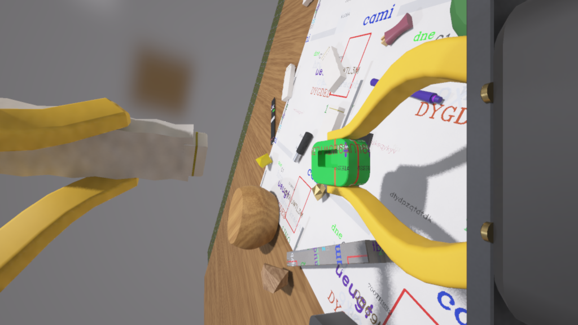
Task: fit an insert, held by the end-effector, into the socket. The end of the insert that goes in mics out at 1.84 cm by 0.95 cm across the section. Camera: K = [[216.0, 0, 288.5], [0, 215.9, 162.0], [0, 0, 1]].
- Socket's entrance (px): (327, 158)
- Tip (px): (204, 155)
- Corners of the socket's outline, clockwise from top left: (317, 150), (337, 148), (337, 167), (317, 166)
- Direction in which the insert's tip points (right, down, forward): [0.89, 0.07, 0.45]
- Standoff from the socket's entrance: 69 mm
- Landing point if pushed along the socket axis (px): (328, 157)
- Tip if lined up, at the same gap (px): (204, 157)
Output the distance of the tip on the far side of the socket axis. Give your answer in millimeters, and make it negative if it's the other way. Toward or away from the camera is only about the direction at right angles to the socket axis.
-2
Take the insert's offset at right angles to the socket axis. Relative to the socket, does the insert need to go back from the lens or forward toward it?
Back from the lens, 2 mm.
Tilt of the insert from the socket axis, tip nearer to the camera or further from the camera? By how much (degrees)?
0°
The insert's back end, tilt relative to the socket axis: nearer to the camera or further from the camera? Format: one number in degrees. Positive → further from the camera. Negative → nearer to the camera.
0
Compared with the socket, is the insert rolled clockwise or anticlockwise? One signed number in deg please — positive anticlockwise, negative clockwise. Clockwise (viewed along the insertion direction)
46
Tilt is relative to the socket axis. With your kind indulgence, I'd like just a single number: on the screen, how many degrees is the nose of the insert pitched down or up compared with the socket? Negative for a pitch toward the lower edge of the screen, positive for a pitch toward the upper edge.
-4°
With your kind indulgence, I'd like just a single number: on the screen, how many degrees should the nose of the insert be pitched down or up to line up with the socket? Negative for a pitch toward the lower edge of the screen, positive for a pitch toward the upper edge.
+4°
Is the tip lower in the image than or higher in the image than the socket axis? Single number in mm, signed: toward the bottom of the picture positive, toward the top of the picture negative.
-1
